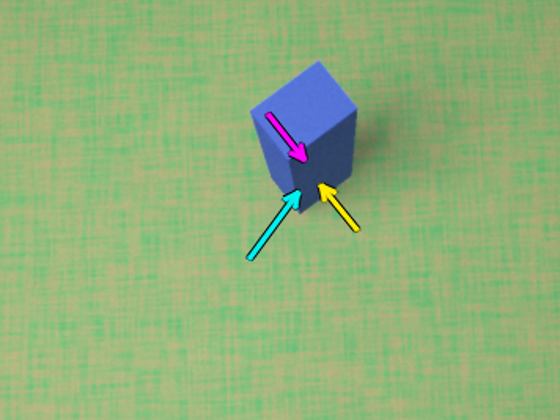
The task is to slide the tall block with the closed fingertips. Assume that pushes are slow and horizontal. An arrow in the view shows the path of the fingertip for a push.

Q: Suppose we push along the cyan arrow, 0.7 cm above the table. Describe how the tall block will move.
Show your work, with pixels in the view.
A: The push goes from (250, 257) to (297, 192).
In the view, it goes mostly up.
The center of mass is at (308, 148). Projected to the push's height, it's at (310, 173).
The push's line passes through the center of mass.
Pushing up, through the center of mass, slides it with almost no turn.
Answer: It slides along with almost no turn.
